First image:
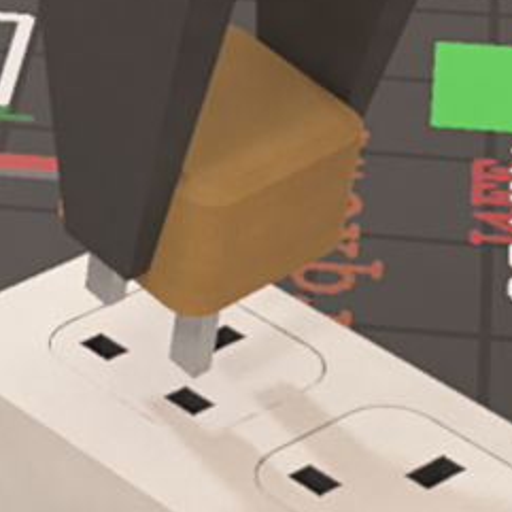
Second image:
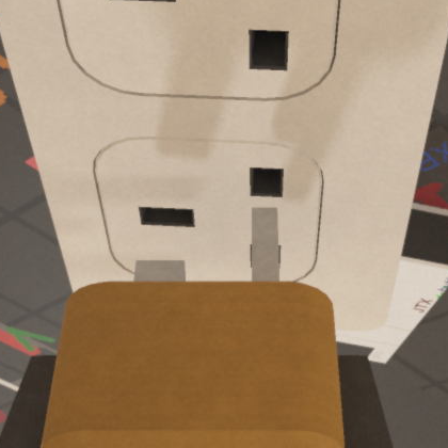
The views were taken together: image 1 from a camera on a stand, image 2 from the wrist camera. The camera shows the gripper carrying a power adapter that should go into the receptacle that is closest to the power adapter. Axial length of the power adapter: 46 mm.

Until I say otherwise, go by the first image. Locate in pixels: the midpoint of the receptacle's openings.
(186, 354)
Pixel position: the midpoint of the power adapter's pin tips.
(187, 308)
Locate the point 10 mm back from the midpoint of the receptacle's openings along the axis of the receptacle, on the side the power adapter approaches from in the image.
(188, 306)
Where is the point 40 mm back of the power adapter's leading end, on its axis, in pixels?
(214, 131)
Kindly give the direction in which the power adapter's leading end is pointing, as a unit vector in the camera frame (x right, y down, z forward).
[-0.03, 0.74, 0.67]
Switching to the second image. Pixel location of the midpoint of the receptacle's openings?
(210, 219)
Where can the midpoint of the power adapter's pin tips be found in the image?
(206, 266)
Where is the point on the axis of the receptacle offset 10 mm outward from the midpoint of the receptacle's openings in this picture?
(205, 268)
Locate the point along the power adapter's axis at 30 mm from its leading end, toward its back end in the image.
(200, 420)
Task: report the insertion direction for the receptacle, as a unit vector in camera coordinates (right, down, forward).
[0.06, -0.80, 0.60]
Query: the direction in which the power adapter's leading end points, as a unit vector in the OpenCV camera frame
[0.00, -0.69, 0.73]
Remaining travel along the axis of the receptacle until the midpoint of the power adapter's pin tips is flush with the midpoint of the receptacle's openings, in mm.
9.5 mm
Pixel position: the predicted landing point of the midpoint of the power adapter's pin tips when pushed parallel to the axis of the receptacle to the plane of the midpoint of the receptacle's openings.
(211, 219)
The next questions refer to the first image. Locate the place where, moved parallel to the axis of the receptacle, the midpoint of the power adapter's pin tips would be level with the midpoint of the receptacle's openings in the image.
(185, 354)
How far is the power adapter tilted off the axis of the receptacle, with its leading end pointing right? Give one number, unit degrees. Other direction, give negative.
-5
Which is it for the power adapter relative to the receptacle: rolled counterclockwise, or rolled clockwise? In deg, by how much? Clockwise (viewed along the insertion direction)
0°
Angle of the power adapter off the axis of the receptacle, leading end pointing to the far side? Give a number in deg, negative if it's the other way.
10
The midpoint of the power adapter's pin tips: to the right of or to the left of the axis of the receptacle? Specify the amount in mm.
Left, 0.2 mm
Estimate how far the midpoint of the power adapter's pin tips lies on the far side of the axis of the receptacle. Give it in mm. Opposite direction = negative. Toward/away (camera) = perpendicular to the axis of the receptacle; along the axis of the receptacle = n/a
0.1
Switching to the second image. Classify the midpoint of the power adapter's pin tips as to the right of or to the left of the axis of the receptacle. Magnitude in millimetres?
Right, 0.1 mm
